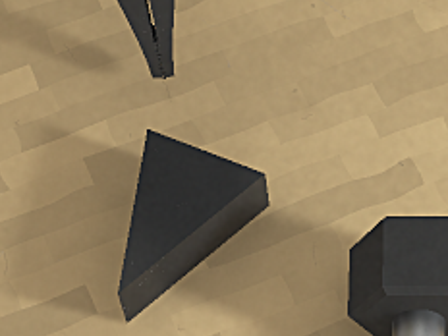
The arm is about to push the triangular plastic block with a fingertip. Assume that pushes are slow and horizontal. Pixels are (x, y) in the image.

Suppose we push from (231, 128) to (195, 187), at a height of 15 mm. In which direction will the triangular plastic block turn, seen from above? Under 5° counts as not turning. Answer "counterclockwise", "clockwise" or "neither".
neither
